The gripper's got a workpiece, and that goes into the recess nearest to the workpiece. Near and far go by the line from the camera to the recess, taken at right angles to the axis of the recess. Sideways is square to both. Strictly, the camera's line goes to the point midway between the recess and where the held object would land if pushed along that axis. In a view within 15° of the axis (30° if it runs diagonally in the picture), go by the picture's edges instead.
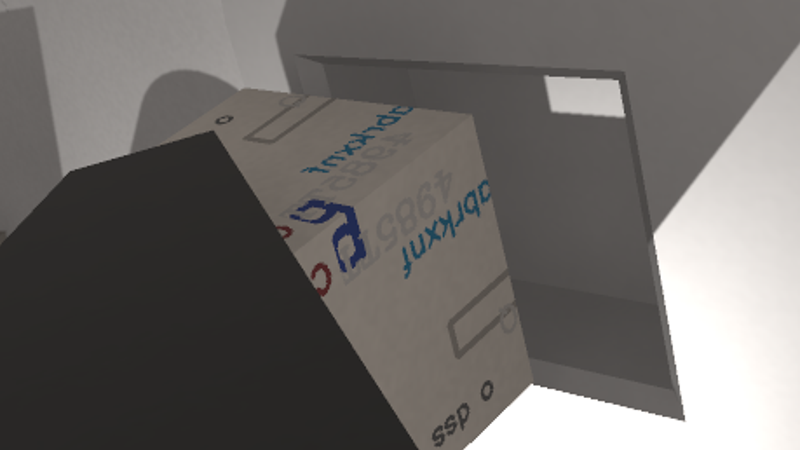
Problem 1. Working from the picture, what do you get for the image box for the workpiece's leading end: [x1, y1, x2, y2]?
[258, 92, 529, 367]
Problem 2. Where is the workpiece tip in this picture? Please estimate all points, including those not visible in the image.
(389, 225)
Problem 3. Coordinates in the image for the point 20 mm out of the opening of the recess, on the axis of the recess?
(314, 386)
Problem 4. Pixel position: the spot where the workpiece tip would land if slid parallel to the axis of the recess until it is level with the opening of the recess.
(404, 211)
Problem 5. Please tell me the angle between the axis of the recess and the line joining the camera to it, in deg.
47°
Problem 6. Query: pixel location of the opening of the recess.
(481, 230)
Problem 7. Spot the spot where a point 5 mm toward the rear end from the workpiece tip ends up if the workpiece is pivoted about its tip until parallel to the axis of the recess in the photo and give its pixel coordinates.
(350, 259)
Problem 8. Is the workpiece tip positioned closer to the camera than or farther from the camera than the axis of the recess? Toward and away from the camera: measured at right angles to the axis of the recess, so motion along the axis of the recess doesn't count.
Farther
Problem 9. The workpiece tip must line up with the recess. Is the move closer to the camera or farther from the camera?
Closer
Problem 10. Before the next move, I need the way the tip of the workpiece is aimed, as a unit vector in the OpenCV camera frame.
[0.71, -0.49, 0.50]
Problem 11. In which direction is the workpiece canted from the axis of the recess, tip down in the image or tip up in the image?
Down
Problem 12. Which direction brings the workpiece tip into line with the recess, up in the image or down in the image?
Down
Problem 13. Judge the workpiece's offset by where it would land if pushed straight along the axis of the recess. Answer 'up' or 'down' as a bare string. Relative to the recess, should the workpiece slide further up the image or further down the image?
down
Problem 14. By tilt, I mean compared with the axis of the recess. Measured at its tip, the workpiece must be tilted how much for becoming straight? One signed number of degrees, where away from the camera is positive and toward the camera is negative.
+3°
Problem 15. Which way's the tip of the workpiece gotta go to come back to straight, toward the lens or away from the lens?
Away
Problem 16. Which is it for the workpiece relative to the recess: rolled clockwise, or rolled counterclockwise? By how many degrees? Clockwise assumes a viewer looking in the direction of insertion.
0°
